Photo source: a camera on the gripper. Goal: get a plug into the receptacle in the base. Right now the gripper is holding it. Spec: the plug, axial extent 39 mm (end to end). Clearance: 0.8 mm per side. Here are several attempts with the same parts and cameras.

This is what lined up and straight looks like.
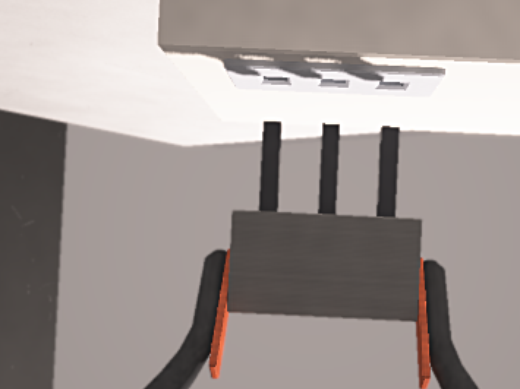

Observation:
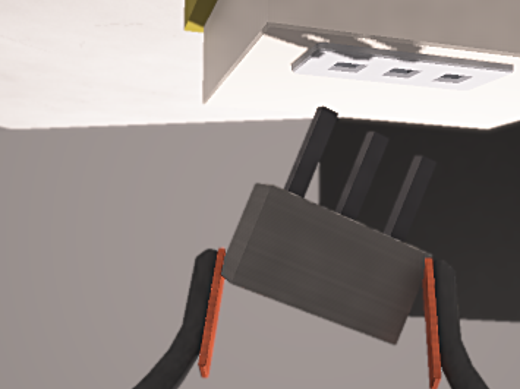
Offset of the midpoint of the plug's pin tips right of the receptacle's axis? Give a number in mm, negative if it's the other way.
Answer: -5
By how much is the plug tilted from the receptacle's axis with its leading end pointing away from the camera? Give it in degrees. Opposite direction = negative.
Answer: 4.2
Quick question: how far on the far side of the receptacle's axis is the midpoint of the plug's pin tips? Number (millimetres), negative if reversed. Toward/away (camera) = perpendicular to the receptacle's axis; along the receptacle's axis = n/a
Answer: -2
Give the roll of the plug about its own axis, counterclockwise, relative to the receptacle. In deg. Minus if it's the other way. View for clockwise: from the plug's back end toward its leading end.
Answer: -1.6
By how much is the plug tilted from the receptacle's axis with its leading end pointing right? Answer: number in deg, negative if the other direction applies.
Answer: 21.0
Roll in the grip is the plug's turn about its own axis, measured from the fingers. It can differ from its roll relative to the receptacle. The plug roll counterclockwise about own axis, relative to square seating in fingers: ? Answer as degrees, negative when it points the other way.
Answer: -21.5
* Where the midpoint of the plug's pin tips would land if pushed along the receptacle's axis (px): (379, 71)
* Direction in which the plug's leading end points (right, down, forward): [0.38, -0.92, 0.03]
